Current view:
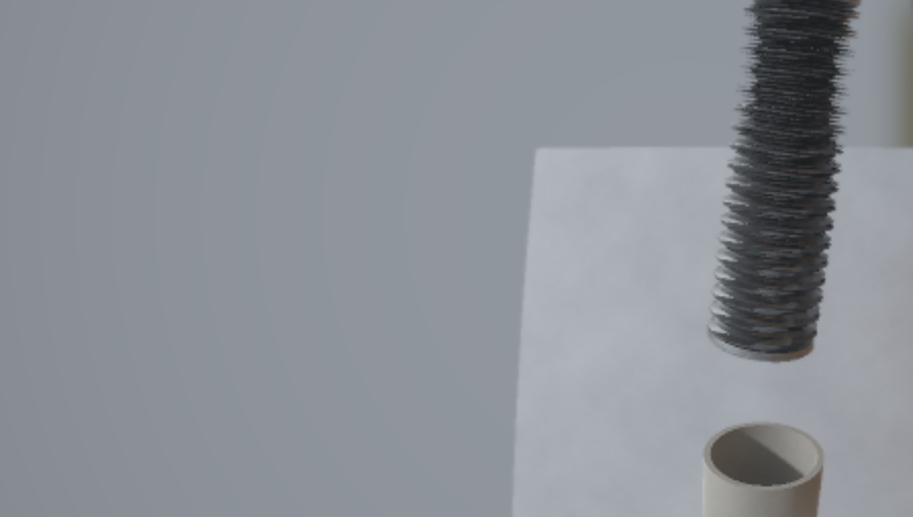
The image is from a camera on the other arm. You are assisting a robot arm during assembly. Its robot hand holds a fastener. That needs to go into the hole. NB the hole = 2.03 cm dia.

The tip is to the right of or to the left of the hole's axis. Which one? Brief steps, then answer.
Tip at (760, 341), hole at (764, 453)
Gap along the axis ≈ 22.3 mm
Pushed straight in, it lands at (755, 445)
Its miss has a component of 9.4 px to the left
Scale that way ≈ 5.26 px/mm
Offset = 9.4 / 5.26 = 1.8 mm
Final answer: left
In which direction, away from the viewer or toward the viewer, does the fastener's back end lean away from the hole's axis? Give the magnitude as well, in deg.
away, 5 deg
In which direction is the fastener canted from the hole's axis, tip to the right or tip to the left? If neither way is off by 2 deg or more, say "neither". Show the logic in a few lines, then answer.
Tip at (760, 341)
50 mm back along its center line: (797, 57)
If it were straight, that would be at (768, 55)
The difference has a component of 28.4 px to the right
At about 6.13 px/mm, that's 28.4 / 6.13 = 4.6 mm
Its back end leans asin(4.6 / 50) = 5° that way, so its tip points to the left
Final answer: left
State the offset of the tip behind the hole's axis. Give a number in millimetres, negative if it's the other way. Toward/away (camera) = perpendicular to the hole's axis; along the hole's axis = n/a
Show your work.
Tip at (760, 341), hole at (764, 453)
Gap along the axis ≈ 22.3 mm
Pushed straight in, it lands at (755, 445)
Its miss has a component of 8.1 px away from the viewer
Scale that way ≈ 2.93 px/mm
Offset = 8.1 / 2.93 = 2.8 mm
Final answer: 2.8
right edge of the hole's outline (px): (817, 455)
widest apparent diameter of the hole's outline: 107 px
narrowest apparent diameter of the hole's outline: 60 px
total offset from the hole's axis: 3.3 mm
